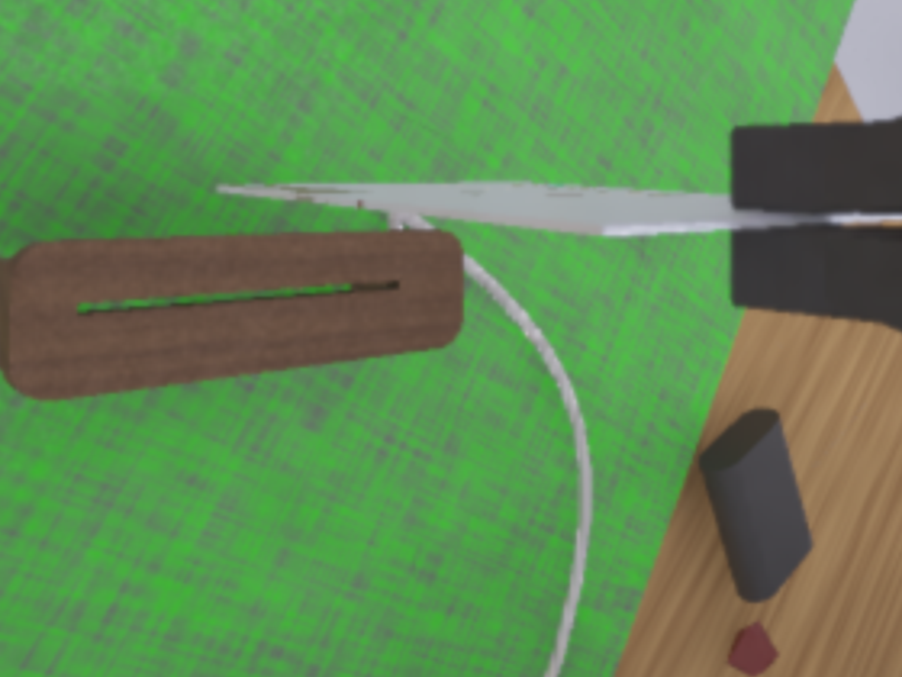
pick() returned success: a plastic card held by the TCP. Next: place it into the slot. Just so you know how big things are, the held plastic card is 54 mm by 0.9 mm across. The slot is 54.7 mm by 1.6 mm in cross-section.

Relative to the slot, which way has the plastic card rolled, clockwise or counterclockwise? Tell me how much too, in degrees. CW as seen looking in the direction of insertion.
1.0 degrees counterclockwise
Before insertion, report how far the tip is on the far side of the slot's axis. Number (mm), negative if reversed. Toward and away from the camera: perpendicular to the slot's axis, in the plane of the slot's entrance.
9.8
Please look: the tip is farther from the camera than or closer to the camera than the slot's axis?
Farther
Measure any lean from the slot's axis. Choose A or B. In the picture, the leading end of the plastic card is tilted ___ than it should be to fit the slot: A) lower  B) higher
B
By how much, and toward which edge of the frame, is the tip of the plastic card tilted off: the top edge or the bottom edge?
2.2° toward the top edge
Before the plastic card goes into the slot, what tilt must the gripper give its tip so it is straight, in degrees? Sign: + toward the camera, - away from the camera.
+3.6°
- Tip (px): [386, 186]
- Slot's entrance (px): [258, 295]
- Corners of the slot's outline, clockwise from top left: [83, 303], [396, 281], [396, 289], [83, 314]
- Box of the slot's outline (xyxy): [83, 281, 396, 314]
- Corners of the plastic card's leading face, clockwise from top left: [226, 184], [515, 182], [515, 187], [226, 191]
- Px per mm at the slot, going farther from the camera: 5.8
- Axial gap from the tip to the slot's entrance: 19.0 mm
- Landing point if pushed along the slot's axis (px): [326, 185]
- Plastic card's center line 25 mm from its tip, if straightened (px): [481, 188]
